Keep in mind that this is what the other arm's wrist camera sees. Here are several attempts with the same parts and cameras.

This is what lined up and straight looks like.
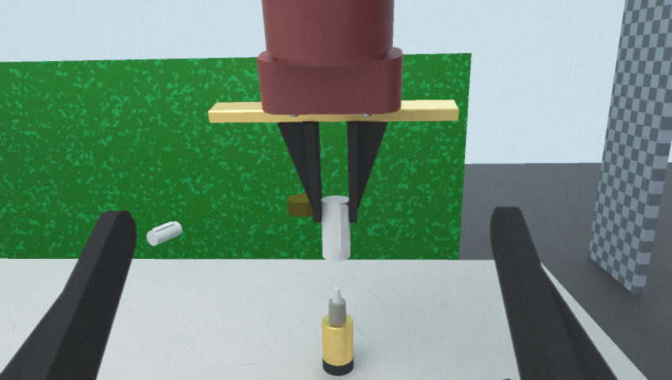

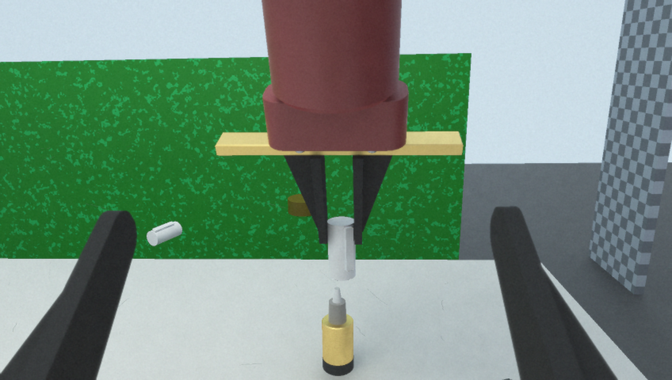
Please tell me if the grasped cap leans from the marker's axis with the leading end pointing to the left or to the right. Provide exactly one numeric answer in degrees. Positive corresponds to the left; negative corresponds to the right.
-1

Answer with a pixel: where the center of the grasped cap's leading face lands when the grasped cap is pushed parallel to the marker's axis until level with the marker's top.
(342,285)

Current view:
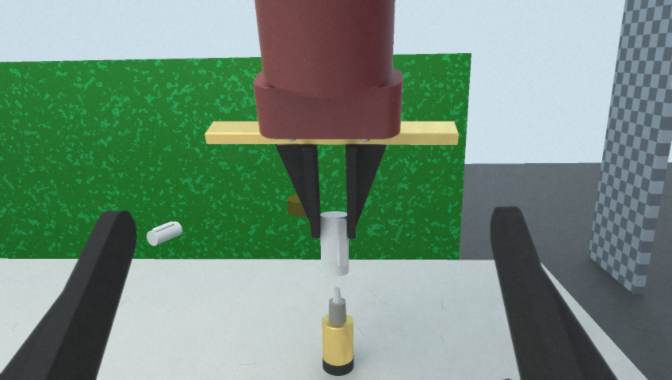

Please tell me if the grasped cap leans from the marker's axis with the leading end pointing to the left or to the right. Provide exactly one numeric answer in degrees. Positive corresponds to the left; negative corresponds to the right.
0

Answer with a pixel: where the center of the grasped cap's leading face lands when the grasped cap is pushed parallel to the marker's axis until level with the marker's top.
(335,291)

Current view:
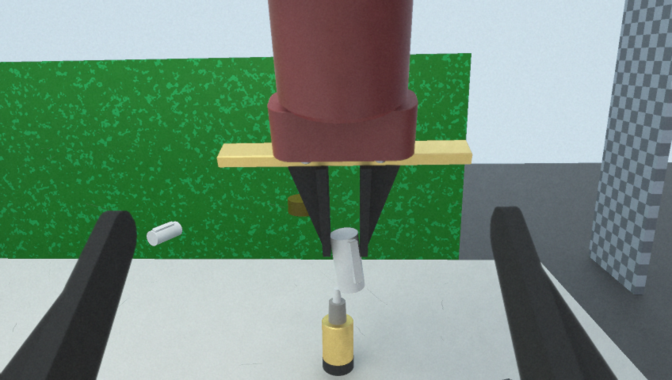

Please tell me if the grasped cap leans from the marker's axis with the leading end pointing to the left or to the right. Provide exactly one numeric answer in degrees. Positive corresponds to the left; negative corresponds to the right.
-7

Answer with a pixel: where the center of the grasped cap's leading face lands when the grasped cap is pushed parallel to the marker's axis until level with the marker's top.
(351,290)

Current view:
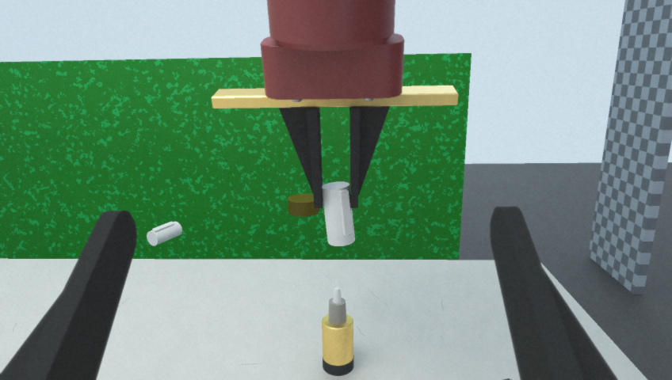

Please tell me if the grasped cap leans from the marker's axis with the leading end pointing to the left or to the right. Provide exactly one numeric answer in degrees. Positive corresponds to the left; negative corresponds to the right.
-5

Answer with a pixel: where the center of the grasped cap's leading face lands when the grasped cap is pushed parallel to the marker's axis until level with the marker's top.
(342,283)

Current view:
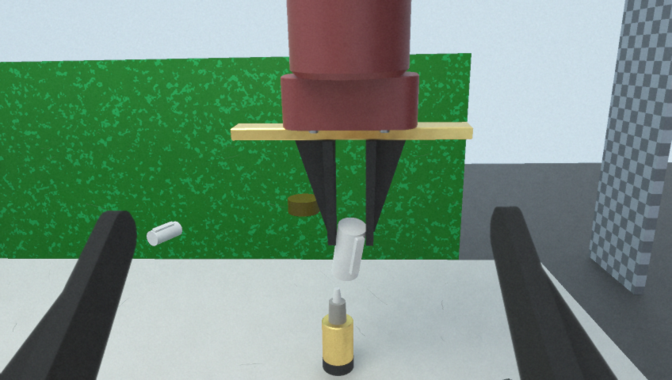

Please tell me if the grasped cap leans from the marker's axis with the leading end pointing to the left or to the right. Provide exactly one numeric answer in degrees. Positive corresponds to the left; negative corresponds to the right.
+7

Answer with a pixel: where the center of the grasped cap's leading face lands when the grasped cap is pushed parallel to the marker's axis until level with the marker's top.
(345,286)

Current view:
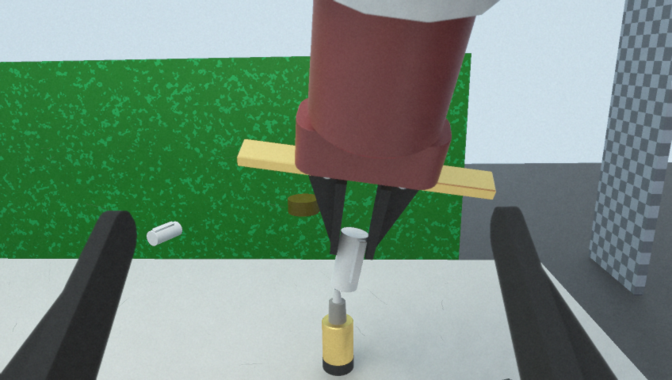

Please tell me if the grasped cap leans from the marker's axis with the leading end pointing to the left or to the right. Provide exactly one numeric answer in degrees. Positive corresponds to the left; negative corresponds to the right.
+11

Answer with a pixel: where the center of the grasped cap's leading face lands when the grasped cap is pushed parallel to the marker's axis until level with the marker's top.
(343,288)

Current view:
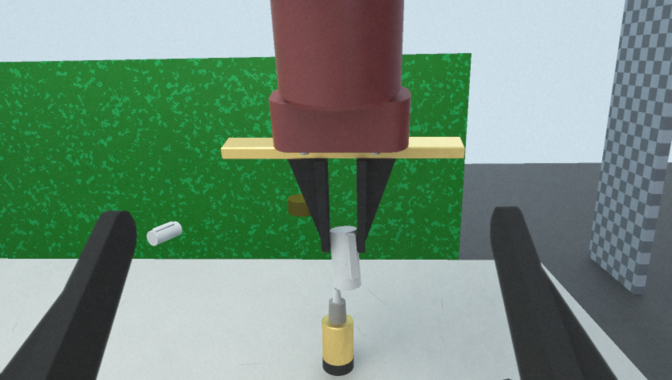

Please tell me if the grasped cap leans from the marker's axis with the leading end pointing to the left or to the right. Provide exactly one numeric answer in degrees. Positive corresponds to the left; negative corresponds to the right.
-4

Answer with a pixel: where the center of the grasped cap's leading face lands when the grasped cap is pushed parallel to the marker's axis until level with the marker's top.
(347,289)
